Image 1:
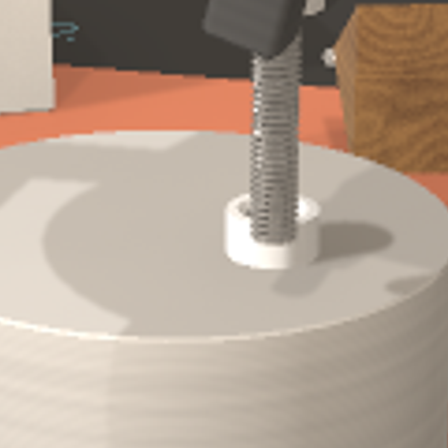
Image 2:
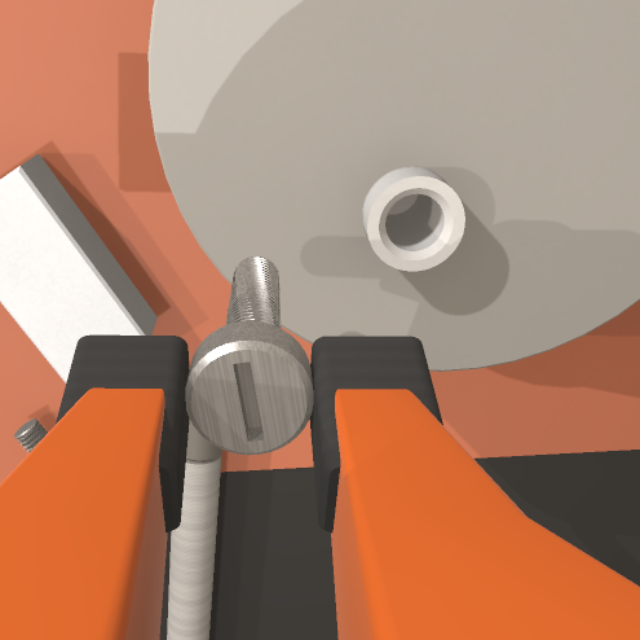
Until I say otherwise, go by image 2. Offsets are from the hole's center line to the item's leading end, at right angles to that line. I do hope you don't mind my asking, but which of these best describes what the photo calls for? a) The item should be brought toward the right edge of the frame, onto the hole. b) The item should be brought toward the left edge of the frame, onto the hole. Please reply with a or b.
a

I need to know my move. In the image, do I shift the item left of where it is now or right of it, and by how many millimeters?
Right of it, 21.2 mm
